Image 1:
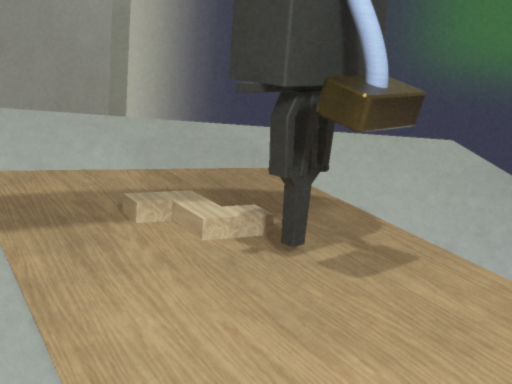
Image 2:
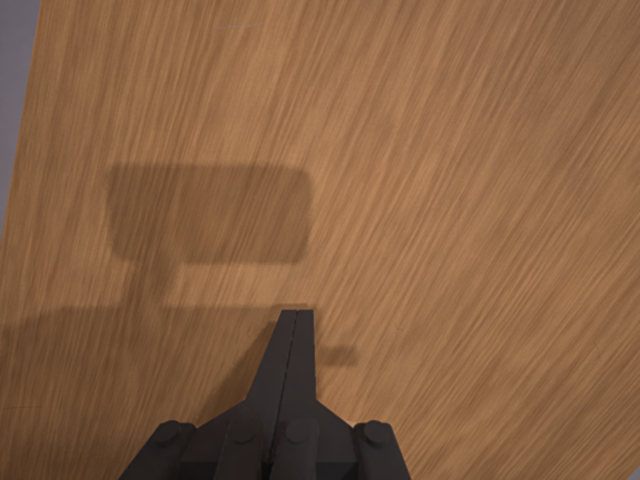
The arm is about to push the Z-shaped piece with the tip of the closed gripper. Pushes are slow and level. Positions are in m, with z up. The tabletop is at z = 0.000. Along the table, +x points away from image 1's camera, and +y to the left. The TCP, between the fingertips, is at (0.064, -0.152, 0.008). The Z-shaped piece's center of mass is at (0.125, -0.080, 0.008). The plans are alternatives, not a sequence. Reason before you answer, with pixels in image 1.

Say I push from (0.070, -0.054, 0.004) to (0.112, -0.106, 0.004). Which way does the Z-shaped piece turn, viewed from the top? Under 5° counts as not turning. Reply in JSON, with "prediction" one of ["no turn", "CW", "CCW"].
Center of mass: (196, 213)
Path: (153, 235) to (229, 225)
Looking along the push, its line passes 0.027 m right of the center of mass.
Pushing on the right turns it counterclockwise.
Answer: {"prediction": "CCW"}

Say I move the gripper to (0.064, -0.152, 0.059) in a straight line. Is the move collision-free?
Path of the gripper's tip: (292, 243) to (299, 171)
Height above the table: 0.008 m to 0.059 m
Nothing is in the way.
Answer: Yes.

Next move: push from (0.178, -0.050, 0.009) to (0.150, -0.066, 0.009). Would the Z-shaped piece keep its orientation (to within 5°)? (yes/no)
Center of mass: (196, 213)
Path: (165, 194) to (180, 204)
The line of the push goes through the center of mass.
That leaves almost no lever to turn it.
Answer: yes
